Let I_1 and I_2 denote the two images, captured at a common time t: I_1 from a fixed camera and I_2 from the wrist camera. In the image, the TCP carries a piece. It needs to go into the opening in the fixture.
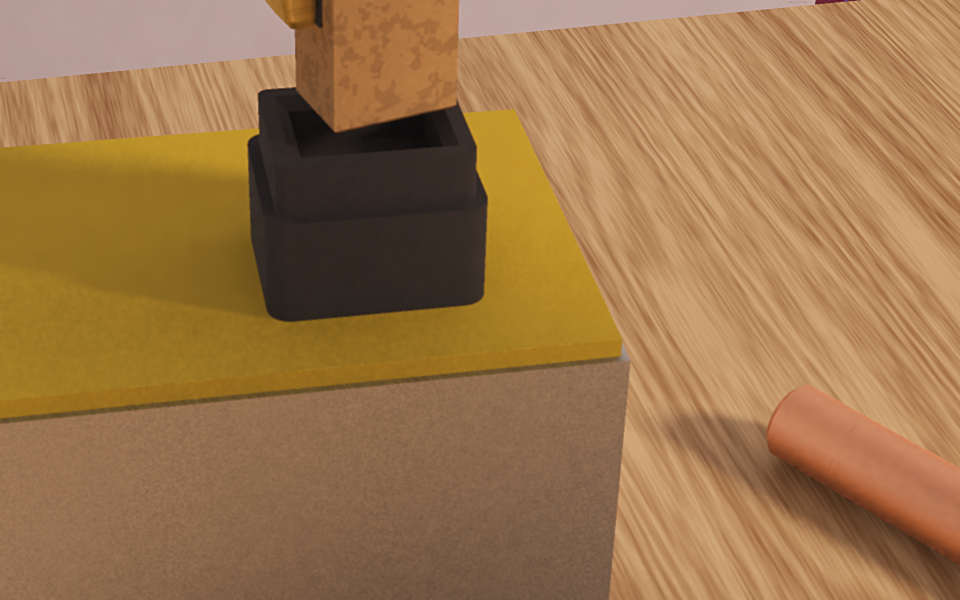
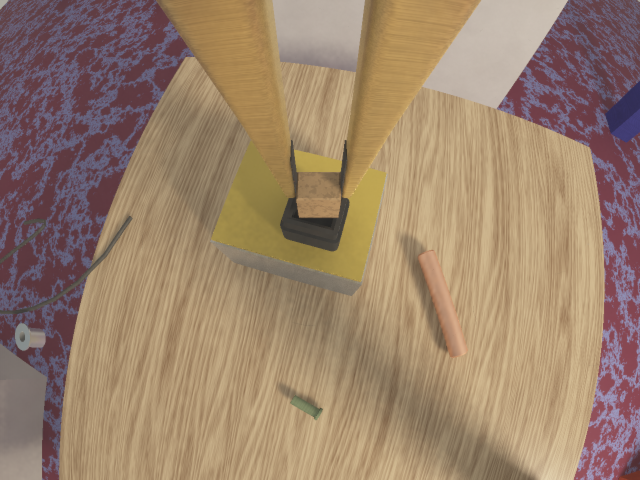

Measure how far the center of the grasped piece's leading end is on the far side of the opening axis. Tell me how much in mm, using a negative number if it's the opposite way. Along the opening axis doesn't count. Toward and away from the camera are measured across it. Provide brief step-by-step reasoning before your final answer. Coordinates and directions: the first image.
The first image: bottom at [375, 101], opening at [365, 120]
The second image: bottom at [318, 205], opening at [315, 207]
Let g be the gap along the axis, d the offset away from the first image's camera, and s the offset to the right in the first image
s ≈ 1.7 mm
In the first image it looks 3.1 mm out along the axis: 0.88 g + 0.48 d = 3.1
In the second image it looks 1.3 mm out along the axis: 0.38 g + 0.83 d - 0.42 s = 1.3
Solving: g = 2.9 mm, d = 1.1 mm
So: 1.1
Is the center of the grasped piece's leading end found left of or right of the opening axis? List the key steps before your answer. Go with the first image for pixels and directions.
Bottom at [375, 101], opening at [365, 120]
Gap along the axis ≈ 2.9 mm
Pushed straight in, it lands at [375, 117]
Its miss has a component of 10.6 px right
Scale that way ≈ 6.2 px/mm
Offset = 10.6 / 6.2 = 1.7 mm
So: Right
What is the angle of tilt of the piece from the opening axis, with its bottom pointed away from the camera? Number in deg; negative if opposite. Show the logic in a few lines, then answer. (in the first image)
If it were straight, the piece would be seen about 62° from end-on
It's seen about 62° from end-on
Its tail end leans 62 - 62 = 0°
So: 0
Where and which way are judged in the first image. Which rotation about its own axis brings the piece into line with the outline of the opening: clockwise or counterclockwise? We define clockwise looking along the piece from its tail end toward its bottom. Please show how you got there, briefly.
Across its bottom, its midline runs from [319, 113] to [430, 89]
Matched to the opening, that would run from [314, 105] to [436, 96]
So it's rolled about 16° counterclockwise
So: Clockwise
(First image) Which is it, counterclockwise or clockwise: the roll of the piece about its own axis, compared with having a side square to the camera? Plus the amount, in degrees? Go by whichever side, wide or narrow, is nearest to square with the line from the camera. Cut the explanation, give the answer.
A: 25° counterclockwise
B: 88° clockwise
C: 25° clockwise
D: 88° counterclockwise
A
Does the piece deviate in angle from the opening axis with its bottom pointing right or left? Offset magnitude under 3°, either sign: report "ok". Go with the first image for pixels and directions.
ok
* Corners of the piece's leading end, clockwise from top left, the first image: [302, 94], [412, 71], [450, 107], [337, 132]
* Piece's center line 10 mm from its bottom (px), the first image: [375, 45]
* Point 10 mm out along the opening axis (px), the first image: [365, 64]
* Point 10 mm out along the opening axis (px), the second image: [314, 200]
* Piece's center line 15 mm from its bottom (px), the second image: [318, 193]
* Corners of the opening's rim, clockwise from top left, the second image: [299, 189], [338, 199], [330, 226], [291, 215]
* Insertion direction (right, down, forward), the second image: [0.00, 0.27, 0.96]
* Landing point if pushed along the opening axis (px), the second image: [318, 207]
